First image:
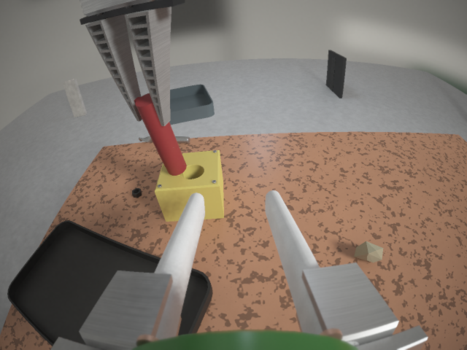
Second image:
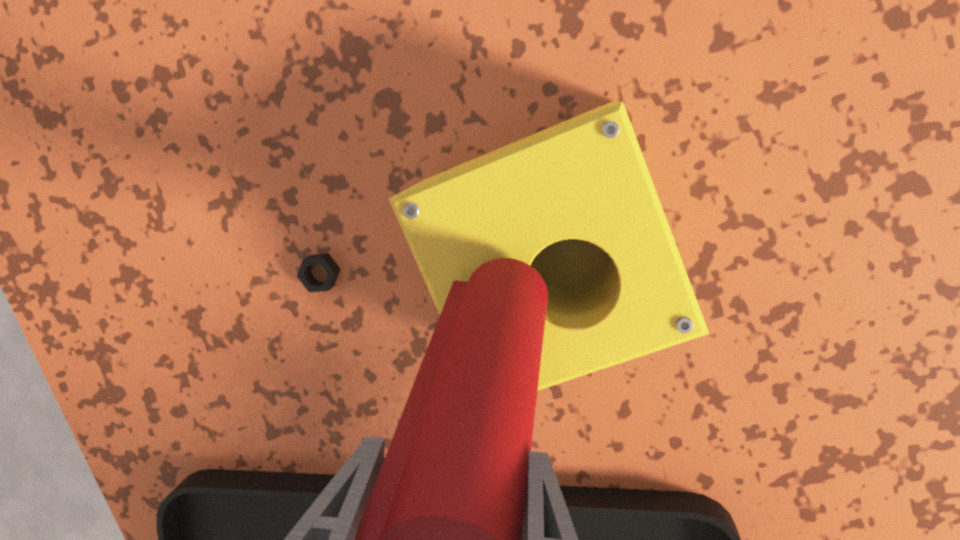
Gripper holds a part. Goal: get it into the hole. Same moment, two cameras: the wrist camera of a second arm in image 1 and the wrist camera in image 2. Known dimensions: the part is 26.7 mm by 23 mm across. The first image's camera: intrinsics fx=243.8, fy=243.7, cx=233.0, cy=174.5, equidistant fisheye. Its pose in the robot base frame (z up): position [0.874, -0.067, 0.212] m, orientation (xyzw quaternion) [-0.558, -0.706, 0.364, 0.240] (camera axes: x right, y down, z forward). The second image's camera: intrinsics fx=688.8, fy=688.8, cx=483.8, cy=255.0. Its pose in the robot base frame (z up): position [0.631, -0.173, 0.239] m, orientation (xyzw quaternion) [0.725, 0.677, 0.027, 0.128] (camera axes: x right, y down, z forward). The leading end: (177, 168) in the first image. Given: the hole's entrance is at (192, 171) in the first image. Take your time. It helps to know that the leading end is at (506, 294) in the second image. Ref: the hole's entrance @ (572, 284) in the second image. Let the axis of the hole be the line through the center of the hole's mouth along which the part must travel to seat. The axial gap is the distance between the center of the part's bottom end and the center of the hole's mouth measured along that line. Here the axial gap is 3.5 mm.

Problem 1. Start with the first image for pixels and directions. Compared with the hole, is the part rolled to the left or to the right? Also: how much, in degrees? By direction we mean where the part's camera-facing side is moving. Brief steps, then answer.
Across its leading end, its midline runs from (171, 175) to (181, 160)
Matched to the hole, that would run from (176, 175) to (177, 160)
So it's rolled about 27° to the left
So: Left, 27°
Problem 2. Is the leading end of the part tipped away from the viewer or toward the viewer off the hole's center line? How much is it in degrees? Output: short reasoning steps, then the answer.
If it were straight, the part would be seen about 56° from end-on
It's seen about 47° from end-on
Its tail end leans 56 - 47 = 9° toward the viewer, so its leading end points away from the viewer
So: Away, 9°
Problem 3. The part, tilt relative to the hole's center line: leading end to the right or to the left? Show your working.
Leading end at (177, 168)
50 mm back along its center line: (162, 134)
If it were straight, that would be at (167, 129)
The difference has a component of 6.2 px to the left
At about 0.98 px/mm, that's 6.2 / 0.98 = 6.3 mm
Its tail end leans asin(6.3 / 50) = 7° that way, so its leading end points to the right
So: Right
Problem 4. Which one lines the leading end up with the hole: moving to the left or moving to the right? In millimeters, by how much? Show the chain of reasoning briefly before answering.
Leading end at (177, 168), hole at (192, 171)
Gap along the axis ≈ 3.5 mm
Pushed straight in, it lands at (177, 170)
Its miss has a component of 14.2 px to the left
Scale that way ≈ 0.88 px/mm
Offset = 14.2 / 0.88 = 16.1 mm
So: Right, 16.1 mm
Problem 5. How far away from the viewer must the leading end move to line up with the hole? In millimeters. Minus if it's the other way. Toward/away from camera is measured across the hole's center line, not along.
-8.9
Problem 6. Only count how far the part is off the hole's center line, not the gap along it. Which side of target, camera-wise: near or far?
Far.
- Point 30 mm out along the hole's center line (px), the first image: (187, 149)
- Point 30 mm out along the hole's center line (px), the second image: (571, 317)
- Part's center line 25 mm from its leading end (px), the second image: (496, 342)
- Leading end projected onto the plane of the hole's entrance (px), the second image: (507, 291)
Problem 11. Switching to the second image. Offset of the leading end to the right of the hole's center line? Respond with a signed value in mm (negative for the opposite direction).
-17.4
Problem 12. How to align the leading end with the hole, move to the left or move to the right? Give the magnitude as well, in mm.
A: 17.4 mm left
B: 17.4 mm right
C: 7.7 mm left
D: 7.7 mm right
B
